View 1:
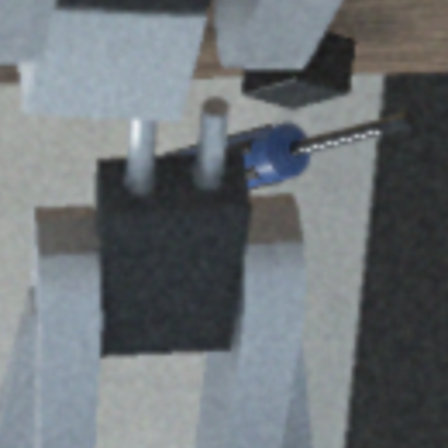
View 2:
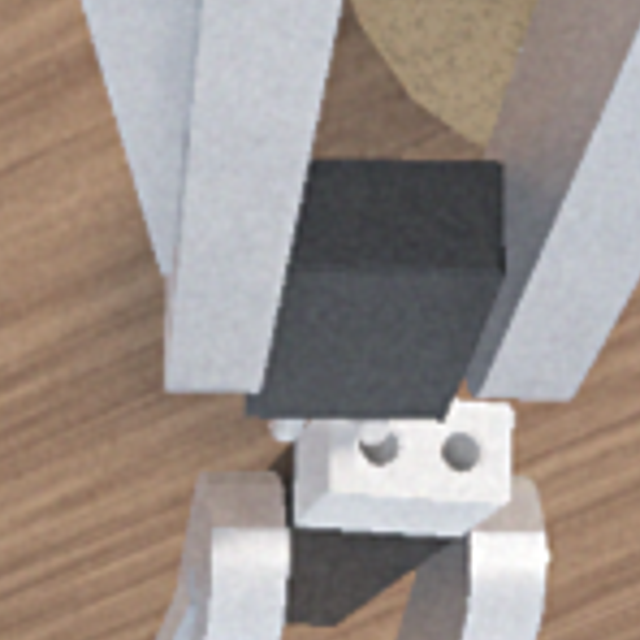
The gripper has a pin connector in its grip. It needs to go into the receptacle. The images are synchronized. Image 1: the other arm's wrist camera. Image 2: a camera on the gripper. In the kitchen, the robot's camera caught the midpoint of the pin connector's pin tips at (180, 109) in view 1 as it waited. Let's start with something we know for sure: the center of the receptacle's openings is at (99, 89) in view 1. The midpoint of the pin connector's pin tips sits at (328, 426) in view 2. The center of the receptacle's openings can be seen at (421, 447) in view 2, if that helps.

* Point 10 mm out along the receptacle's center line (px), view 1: (77, 194)
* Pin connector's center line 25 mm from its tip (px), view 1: (160, 317)
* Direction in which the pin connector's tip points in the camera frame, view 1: [-0.07, -0.51, -0.86]
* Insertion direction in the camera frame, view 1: [0.07, -0.61, -0.79]
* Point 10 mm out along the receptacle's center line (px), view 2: (473, 401)
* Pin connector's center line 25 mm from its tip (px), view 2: (386, 226)
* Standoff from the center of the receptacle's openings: 1.7 mm
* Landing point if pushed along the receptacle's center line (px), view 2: (321, 434)
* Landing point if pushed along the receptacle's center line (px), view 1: (184, 90)
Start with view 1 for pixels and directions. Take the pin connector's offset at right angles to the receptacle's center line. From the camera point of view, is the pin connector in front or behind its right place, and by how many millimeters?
Behind, 1.8 mm
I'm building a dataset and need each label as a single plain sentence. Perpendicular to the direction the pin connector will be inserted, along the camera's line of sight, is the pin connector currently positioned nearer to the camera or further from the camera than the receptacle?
It is positioned further from the camera.
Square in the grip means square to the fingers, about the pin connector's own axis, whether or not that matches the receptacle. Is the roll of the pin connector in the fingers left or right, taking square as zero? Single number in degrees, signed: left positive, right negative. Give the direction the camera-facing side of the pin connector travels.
0.0
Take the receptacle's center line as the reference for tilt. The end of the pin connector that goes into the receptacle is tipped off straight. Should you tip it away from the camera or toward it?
away
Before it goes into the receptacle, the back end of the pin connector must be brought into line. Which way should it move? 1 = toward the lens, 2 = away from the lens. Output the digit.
1
